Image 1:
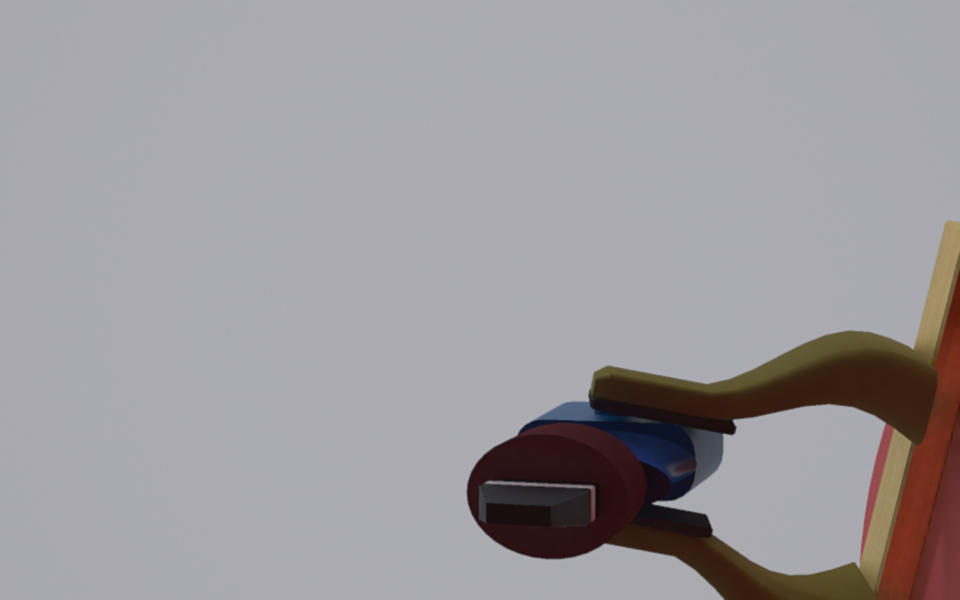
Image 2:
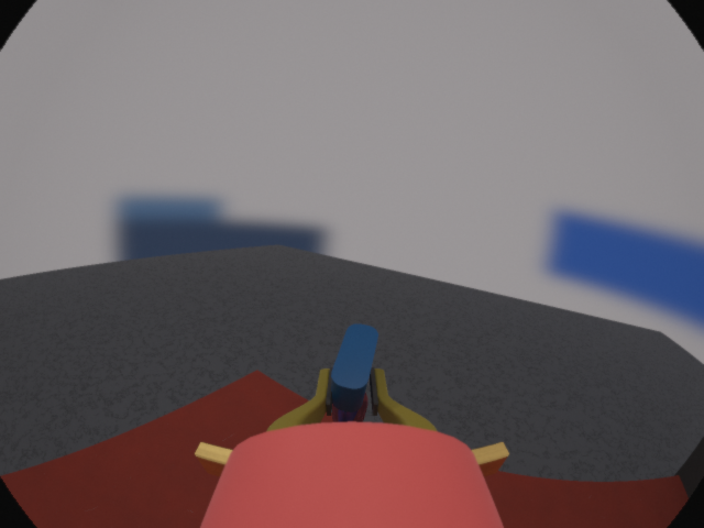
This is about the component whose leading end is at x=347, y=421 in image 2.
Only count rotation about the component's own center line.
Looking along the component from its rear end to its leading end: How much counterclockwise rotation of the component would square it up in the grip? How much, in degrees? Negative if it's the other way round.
13.3

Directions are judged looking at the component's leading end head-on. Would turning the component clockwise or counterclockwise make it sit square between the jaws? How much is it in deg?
clockwise, 13.3 deg
